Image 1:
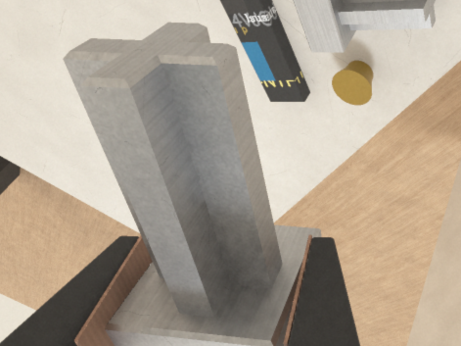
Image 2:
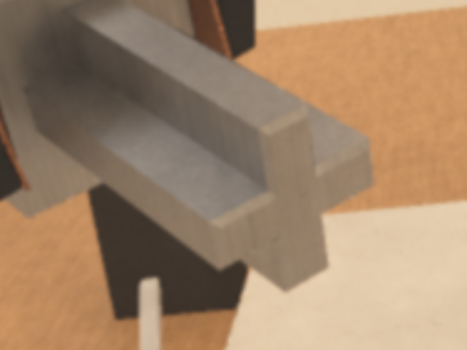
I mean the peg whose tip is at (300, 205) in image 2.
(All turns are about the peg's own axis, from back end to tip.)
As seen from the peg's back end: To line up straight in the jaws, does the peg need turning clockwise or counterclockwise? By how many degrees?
clockwise, 6.6 degrees

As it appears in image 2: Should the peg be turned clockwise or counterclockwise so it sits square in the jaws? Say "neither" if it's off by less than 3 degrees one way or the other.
counterclockwise

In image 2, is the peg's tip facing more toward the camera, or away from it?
toward

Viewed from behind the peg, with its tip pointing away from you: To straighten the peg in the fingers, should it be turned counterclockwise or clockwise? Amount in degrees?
clockwise, 6.6 degrees

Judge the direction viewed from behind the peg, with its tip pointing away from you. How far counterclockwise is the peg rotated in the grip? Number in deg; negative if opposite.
6.6
